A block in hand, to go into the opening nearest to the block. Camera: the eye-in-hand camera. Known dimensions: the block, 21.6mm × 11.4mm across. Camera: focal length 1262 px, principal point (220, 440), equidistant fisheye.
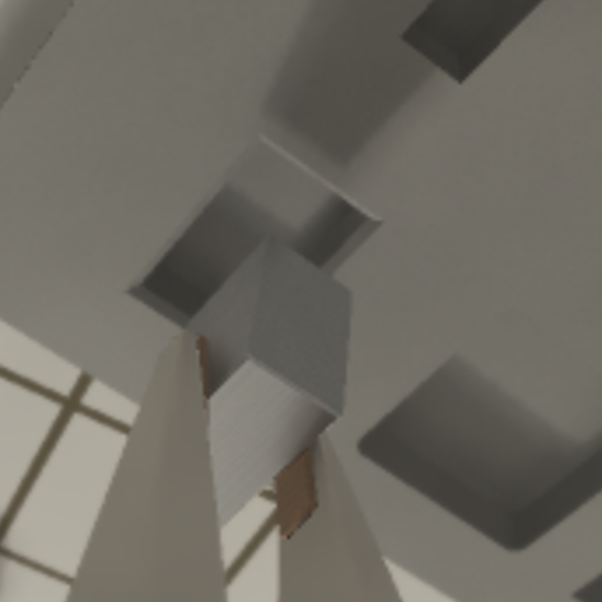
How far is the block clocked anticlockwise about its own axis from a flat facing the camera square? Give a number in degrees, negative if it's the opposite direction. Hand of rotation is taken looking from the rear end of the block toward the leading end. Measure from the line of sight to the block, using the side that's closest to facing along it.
-28
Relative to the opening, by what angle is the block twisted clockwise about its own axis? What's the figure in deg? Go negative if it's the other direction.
0
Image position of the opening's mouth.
(250, 256)
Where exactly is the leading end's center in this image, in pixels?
(252, 322)
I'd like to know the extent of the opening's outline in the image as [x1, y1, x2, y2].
[137, 146, 369, 356]
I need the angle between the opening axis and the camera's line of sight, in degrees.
33 deg
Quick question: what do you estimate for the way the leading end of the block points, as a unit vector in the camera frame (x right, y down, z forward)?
[0.12, -0.65, 0.75]
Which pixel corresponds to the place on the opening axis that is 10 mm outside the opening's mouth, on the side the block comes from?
(240, 303)
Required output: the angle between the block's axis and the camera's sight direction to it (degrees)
36 deg
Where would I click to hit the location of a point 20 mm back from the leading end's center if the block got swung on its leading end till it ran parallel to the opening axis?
(231, 438)
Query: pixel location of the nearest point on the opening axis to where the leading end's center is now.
(238, 315)
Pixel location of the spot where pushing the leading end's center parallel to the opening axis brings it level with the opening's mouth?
(263, 263)
